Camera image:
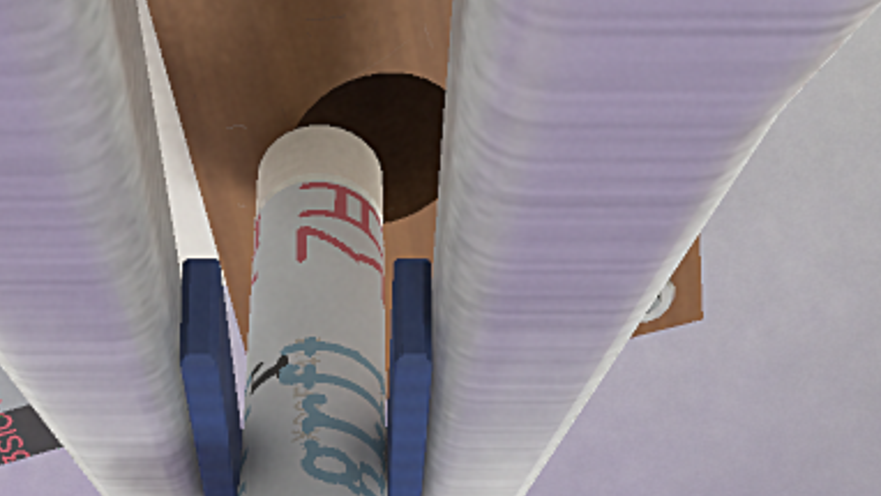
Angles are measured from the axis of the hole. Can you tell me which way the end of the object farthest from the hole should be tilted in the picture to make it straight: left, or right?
Right

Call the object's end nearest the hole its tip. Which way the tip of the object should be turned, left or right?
It should be turned to the left.

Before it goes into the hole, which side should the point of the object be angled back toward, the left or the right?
It should be angled back toward the left.

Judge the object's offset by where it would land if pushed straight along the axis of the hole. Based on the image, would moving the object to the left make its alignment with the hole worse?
Yes

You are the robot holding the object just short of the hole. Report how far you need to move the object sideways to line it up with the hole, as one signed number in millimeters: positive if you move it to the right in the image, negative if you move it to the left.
+5.0 mm

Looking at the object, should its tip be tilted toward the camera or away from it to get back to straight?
toward

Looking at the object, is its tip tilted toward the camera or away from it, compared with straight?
away

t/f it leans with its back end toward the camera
true
